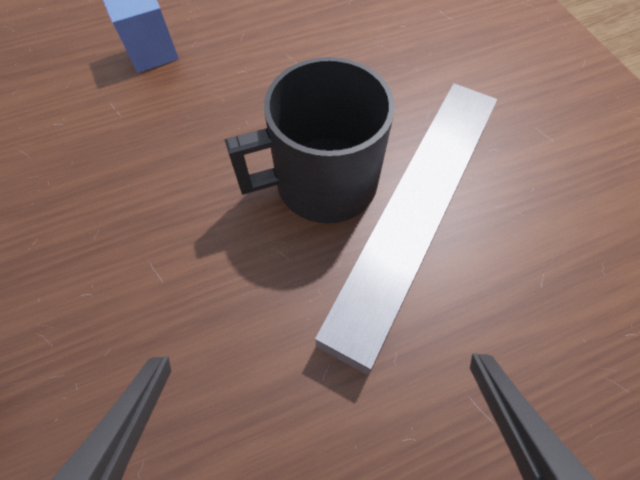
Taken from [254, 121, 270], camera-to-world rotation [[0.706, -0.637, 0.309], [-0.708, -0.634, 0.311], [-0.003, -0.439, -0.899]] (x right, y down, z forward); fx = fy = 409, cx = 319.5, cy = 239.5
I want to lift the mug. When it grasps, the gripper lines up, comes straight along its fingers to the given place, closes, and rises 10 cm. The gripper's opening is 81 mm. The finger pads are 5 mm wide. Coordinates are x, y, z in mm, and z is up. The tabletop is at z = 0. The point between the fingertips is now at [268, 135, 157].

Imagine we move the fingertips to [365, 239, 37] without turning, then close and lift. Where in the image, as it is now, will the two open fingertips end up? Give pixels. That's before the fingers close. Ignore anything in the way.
[253, 177] and [371, 176]

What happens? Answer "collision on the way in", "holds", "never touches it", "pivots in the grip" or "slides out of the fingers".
collision on the way in

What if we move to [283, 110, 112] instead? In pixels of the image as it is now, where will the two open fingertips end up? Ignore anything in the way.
[288, 401] and [512, 399]

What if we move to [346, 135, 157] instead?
[365, 189] and [611, 187]

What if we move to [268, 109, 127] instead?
[249, 437] and [506, 435]

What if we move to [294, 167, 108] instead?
[215, 280] and [408, 278]

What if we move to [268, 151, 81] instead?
[203, 364] and [384, 362]

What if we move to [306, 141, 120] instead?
[273, 293] and [483, 291]

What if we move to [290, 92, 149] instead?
[340, 420] and [638, 417]

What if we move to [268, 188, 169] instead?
[42, 217] and [328, 215]
